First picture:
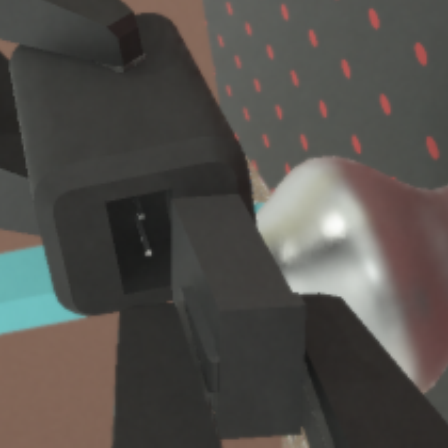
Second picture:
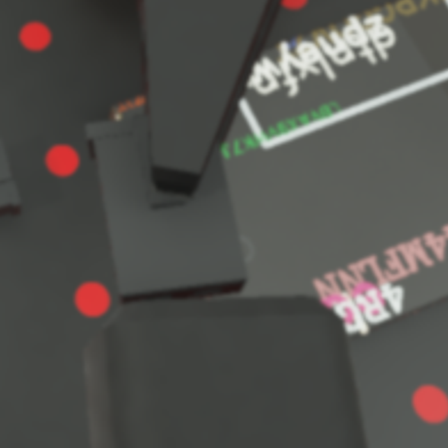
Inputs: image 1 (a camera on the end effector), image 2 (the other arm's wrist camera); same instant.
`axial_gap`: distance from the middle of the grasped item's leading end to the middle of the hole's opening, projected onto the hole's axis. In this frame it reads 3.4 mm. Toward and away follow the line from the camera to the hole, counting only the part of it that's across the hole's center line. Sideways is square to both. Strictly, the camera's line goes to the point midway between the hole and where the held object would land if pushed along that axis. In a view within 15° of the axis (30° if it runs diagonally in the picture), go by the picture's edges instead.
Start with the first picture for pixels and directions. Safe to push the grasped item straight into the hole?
No. Swing the grasped item's tail end 4° further from the camera, pivoting on its leading end. Twist it 9° anticlockwise, as seen from its tail end. Shift the grasped item 0.7 cm to the left. Then slide it straight in.

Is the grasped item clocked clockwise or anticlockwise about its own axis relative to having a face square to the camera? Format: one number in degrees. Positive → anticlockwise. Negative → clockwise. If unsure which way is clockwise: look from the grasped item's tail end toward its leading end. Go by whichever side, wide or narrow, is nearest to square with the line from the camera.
-21
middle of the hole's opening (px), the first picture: (147, 242)
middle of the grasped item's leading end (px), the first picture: (204, 246)
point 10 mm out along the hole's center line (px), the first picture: (165, 298)
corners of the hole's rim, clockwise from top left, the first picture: (105, 202), (171, 188), (188, 282), (124, 294)
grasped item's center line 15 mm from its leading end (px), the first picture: (241, 328)
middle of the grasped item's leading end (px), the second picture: (182, 295)
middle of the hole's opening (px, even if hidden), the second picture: (203, 314)
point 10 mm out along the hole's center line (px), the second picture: (192, 227)
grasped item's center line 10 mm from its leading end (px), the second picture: (167, 214)
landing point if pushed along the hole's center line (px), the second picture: (186, 323)
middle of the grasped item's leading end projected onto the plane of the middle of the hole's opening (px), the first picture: (197, 228)

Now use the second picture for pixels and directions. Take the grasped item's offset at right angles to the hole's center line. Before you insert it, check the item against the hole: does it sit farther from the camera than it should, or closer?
Farther

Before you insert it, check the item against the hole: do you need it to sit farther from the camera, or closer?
Closer
